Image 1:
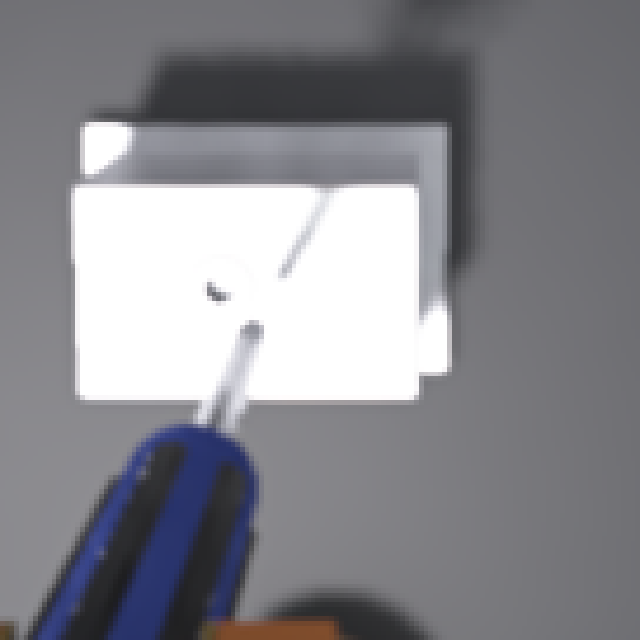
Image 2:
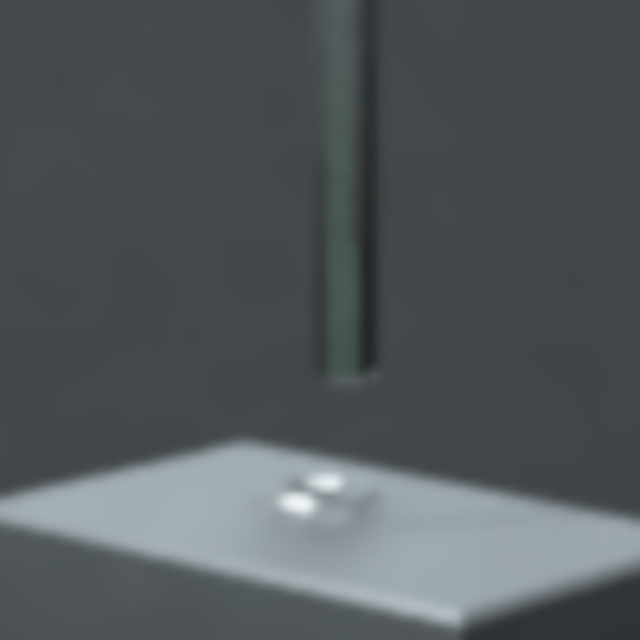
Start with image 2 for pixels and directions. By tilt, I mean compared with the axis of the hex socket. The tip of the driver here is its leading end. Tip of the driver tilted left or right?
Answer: Right
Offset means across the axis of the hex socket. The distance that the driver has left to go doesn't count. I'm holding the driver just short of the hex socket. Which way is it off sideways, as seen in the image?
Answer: Right.
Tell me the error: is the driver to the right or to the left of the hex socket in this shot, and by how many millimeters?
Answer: To the right, 2 millimeters
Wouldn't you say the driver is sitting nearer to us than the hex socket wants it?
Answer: Yes
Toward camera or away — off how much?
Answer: 6 mm toward the camera.
